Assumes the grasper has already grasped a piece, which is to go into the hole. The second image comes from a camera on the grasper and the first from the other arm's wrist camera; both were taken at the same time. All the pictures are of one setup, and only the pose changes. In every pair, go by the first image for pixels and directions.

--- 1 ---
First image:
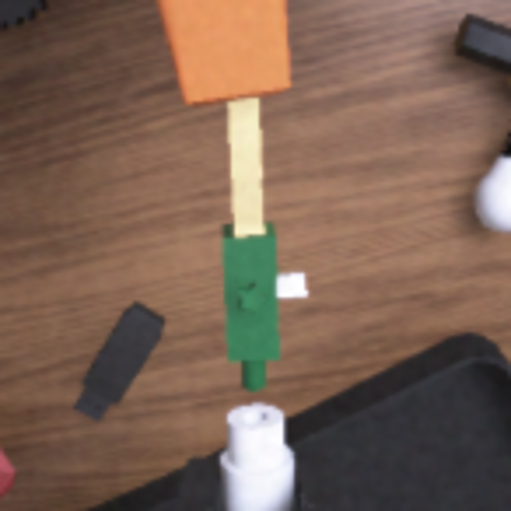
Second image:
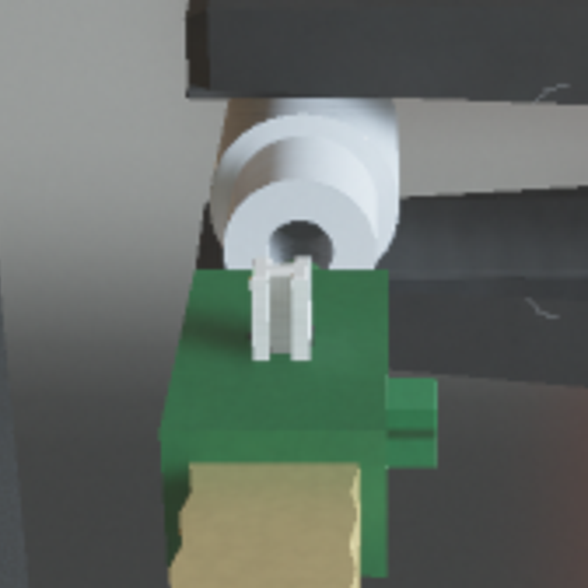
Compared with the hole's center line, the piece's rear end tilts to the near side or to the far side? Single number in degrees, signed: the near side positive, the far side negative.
0

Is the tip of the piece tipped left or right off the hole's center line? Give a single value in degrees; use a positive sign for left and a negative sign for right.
0

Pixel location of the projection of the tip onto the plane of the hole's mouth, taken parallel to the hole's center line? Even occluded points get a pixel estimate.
(255, 417)

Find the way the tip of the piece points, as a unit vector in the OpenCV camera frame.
[0.05, 0.96, 0.27]

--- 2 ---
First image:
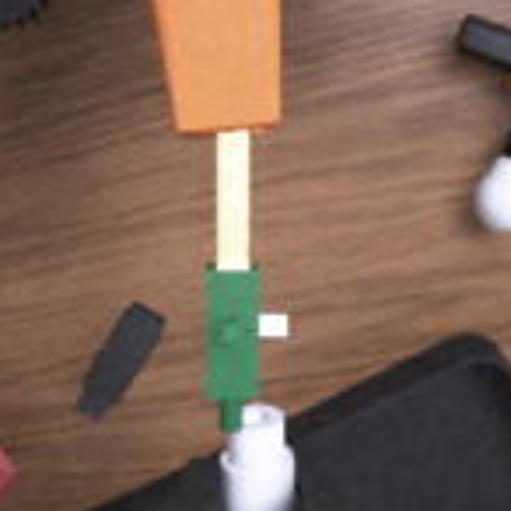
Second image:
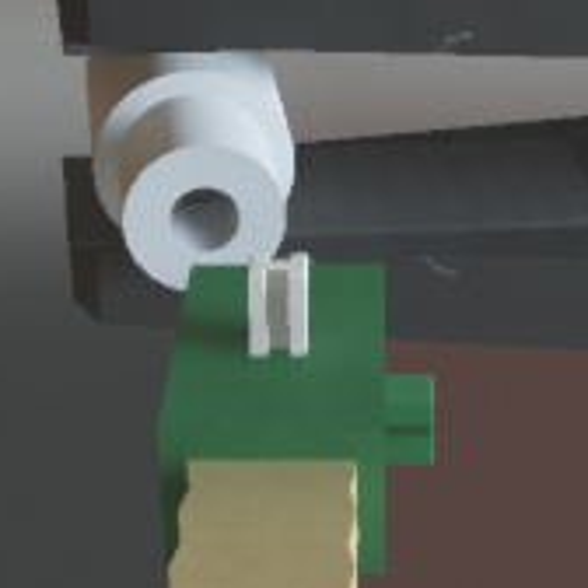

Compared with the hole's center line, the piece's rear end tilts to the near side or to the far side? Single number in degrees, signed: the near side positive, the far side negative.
-9

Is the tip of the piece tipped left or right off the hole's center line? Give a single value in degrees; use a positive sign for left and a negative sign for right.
3

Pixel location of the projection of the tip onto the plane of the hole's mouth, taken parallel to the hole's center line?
(231, 432)

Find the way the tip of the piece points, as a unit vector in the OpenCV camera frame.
[0.00, 0.99, 0.12]

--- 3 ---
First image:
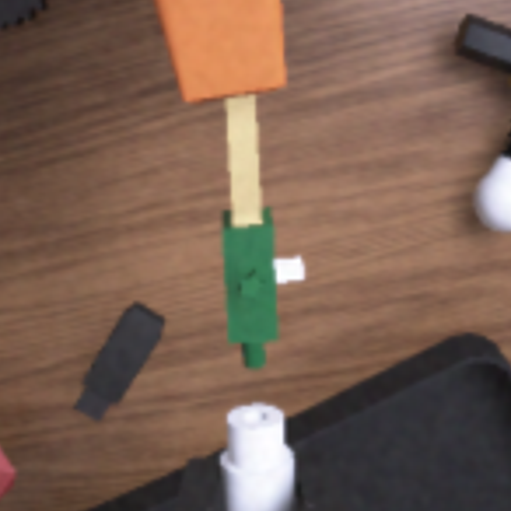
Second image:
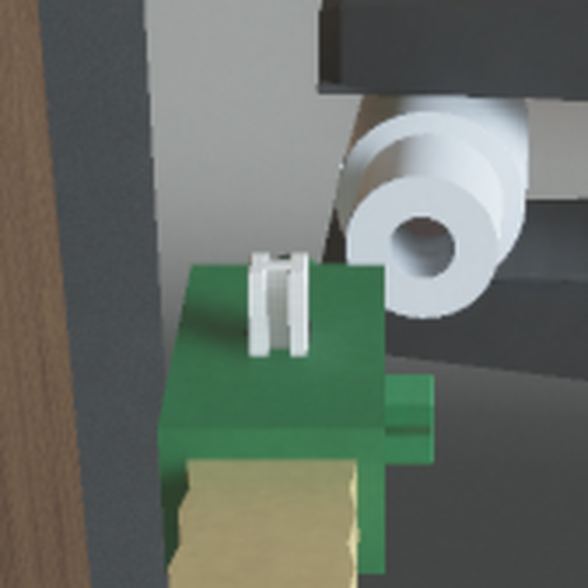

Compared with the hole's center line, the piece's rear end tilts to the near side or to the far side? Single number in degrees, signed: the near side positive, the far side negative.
5

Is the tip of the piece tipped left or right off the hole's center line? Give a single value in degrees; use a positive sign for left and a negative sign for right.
0

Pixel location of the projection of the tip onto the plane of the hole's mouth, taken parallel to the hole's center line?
(255, 398)

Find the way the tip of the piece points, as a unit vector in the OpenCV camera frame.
[0.06, 0.93, 0.35]

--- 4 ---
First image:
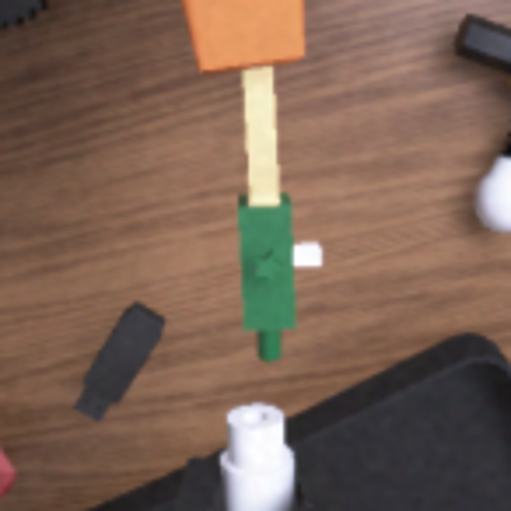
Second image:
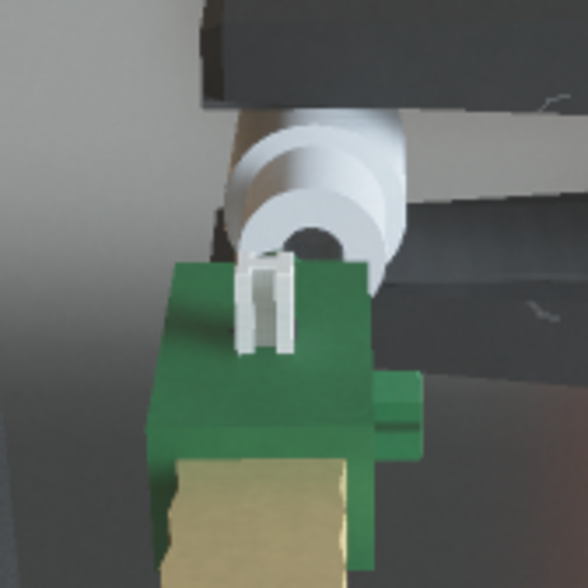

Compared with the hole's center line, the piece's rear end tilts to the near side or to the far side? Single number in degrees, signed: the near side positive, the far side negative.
1

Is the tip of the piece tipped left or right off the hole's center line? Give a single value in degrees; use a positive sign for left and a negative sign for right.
0

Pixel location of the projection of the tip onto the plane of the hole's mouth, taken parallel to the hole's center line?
(271, 411)

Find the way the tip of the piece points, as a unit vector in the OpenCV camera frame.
[0.06, 0.96, 0.28]
